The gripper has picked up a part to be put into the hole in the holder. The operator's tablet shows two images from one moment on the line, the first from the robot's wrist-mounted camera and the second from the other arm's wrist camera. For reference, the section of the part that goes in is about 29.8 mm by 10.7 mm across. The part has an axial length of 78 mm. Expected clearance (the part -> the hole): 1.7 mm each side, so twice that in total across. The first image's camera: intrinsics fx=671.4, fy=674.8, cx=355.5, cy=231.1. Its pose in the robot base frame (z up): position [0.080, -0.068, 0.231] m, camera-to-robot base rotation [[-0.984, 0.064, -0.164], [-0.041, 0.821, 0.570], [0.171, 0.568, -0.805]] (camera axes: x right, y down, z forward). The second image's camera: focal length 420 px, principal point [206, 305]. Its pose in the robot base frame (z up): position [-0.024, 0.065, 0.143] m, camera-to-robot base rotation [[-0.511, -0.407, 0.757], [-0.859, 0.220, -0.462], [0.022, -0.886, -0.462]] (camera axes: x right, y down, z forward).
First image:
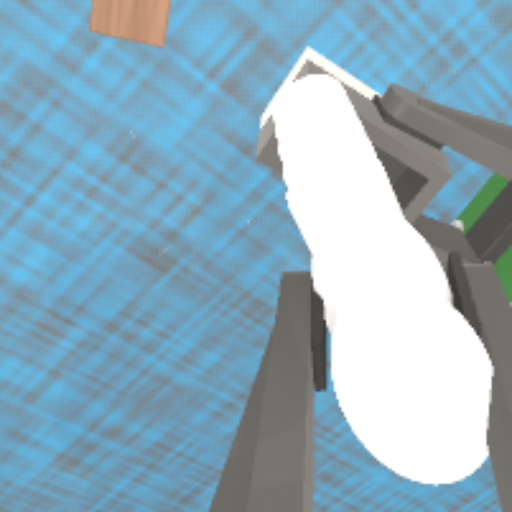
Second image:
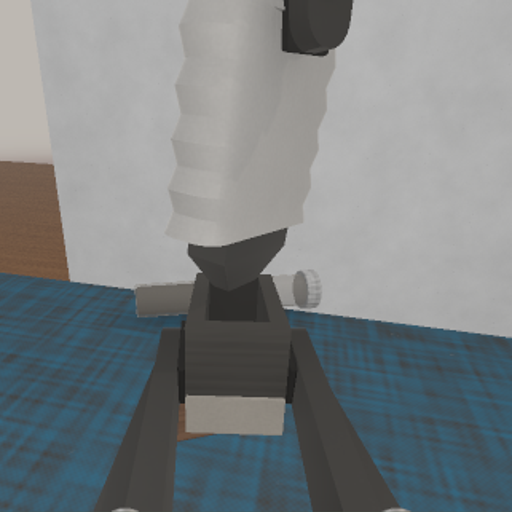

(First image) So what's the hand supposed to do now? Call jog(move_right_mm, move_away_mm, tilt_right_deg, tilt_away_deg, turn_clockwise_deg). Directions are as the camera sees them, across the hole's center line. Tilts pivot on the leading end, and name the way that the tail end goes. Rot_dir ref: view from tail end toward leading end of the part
jog(4.6, 3.8, -6, 2, -34)
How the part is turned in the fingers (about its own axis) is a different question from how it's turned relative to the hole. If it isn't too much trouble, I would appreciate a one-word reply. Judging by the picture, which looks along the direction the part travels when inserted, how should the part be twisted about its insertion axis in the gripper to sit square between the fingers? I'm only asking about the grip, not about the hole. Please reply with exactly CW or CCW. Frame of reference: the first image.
CW
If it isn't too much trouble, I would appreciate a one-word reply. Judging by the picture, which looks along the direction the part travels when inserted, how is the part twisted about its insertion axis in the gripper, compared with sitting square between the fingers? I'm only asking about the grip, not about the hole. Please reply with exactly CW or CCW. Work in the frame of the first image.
CCW
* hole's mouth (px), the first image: [355, 167]
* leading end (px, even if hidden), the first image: [334, 158]
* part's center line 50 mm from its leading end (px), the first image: [377, 275]
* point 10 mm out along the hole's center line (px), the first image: [358, 187]
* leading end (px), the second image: [234, 282]
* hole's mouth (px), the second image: [235, 296]
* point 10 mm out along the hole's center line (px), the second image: [236, 257]
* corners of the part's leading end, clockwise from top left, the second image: [213, 285], [240, 274], [255, 279], [228, 291]
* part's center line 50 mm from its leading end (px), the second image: [265, 68]
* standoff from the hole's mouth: 1.7 mm
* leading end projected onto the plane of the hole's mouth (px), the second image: [234, 288]
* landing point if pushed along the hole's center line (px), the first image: [334, 154]
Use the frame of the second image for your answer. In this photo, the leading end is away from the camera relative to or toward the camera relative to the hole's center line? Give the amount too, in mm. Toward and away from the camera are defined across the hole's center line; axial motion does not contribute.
away, 6.0 mm
